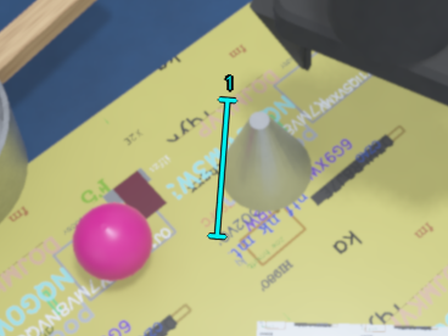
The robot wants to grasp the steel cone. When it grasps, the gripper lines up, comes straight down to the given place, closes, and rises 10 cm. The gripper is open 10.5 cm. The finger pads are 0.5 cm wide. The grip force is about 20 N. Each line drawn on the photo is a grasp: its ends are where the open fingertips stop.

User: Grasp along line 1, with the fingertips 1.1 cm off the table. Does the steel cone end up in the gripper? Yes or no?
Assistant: No
